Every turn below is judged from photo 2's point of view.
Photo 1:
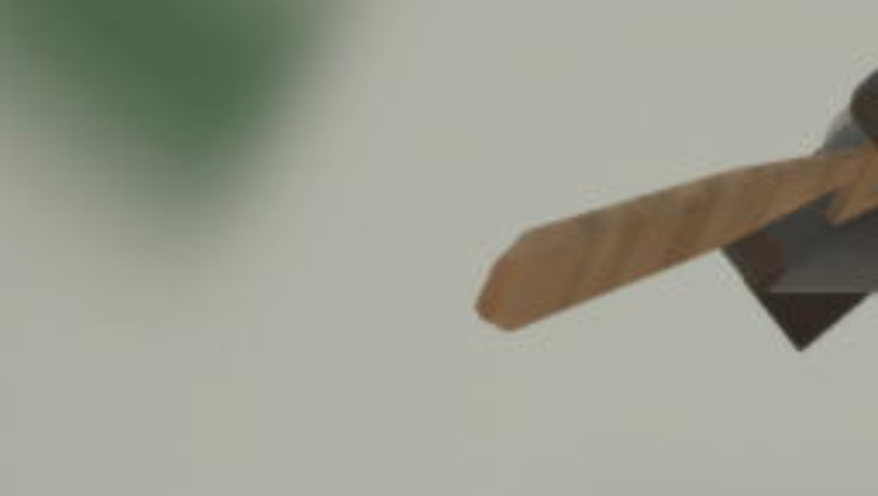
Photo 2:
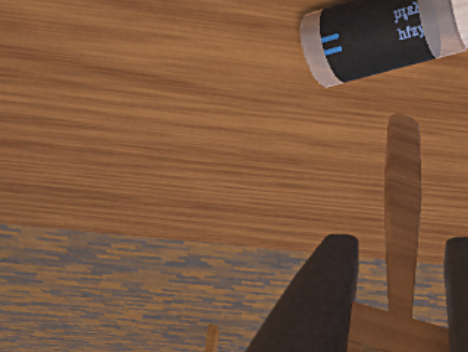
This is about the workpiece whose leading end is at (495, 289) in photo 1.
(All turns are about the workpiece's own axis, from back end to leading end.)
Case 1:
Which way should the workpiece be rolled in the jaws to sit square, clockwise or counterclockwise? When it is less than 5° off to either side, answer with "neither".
Counterclockwise

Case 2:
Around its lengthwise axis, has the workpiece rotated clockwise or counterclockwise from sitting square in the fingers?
Clockwise
